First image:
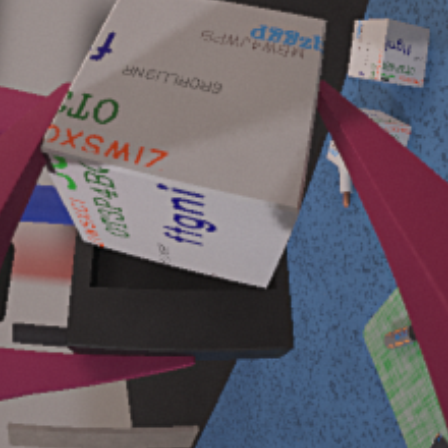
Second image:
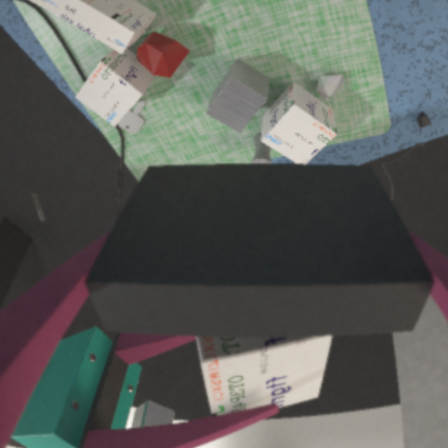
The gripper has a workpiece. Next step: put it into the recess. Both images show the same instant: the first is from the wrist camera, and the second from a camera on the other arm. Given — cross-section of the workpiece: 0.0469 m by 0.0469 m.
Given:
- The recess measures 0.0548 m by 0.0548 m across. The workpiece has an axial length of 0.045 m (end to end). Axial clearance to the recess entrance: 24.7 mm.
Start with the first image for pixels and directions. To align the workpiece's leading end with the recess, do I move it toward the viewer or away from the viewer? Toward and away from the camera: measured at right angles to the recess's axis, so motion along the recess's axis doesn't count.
away

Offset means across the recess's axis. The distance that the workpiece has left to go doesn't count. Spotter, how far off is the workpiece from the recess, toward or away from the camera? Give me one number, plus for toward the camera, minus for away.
+5.3 mm

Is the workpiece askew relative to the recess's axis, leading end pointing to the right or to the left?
right

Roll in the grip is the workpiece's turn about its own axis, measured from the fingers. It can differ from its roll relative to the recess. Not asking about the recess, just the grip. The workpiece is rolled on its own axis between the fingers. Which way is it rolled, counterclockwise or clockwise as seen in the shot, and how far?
Clockwise, 15°

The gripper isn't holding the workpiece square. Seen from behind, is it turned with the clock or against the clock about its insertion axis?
It's turned with the clock.

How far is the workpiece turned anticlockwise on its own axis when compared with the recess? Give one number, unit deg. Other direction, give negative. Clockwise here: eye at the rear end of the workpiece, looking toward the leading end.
-15

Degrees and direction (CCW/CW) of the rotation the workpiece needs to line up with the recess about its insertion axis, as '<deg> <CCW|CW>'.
15 CCW

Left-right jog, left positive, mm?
3.2 mm

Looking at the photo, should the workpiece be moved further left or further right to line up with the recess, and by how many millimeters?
Further left, 3.2 mm
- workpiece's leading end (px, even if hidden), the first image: (197, 185)
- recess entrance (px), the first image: (184, 206)
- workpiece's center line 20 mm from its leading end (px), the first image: (197, 145)
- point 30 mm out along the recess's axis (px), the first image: (187, 157)
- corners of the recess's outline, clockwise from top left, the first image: (105, 132), (263, 135), (276, 289), (89, 286)
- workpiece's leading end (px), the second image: (251, 302)
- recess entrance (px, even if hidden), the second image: (267, 258)
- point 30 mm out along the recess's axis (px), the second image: (266, 317)
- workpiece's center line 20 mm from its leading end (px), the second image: (252, 336)
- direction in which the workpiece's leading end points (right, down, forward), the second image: [0.00, -0.83, -0.55]
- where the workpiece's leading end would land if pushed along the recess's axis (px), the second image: (250, 253)
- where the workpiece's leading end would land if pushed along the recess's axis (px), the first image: (192, 222)

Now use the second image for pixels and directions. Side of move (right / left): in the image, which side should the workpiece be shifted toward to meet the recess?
Right

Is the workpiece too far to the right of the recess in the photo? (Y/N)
N

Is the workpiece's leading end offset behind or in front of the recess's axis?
behind

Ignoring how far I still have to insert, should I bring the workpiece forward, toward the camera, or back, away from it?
I should bring it forward.
